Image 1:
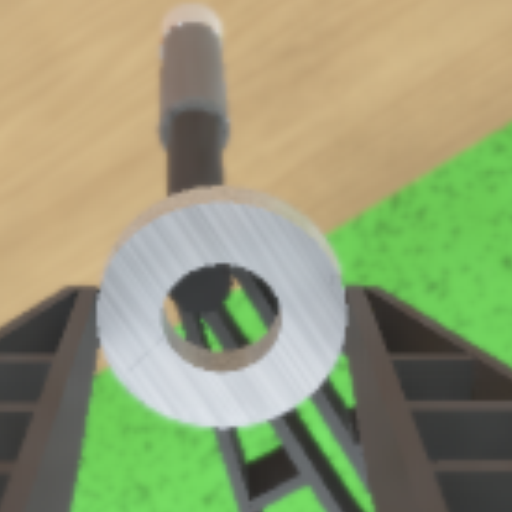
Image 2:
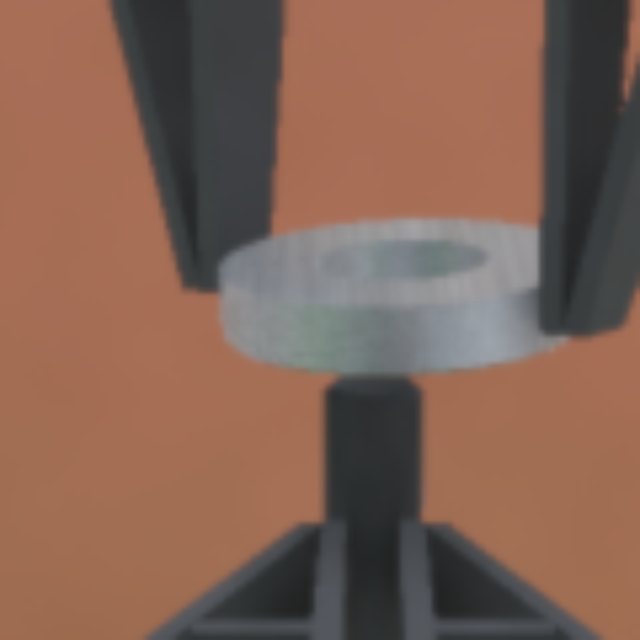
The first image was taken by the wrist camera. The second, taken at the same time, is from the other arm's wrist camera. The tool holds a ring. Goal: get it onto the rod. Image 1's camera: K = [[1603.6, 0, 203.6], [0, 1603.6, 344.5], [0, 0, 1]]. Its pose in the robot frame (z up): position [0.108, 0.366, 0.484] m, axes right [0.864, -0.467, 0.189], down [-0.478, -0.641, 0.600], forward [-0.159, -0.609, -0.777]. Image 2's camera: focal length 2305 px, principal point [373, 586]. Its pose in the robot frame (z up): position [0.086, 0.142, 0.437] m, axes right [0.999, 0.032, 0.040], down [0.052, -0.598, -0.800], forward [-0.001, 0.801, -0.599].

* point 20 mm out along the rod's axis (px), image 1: [202, 375]
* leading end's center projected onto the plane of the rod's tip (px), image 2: [403, 386]
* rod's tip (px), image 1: [199, 286]
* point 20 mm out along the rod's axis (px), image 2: [373, 78]
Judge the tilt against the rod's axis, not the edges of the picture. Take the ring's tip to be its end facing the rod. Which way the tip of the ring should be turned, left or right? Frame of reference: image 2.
It should be turned to the left.
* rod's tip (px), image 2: [373, 382]
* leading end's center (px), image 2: [404, 326]
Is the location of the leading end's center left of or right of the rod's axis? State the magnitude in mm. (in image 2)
right, 2 mm
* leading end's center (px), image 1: [221, 298]
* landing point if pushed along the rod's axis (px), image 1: [220, 282]
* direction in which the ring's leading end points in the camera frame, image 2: [0.04, 0.93, 0.37]
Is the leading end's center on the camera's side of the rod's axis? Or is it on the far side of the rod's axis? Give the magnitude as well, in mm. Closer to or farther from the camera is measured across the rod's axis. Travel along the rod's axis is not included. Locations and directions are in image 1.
0 mm
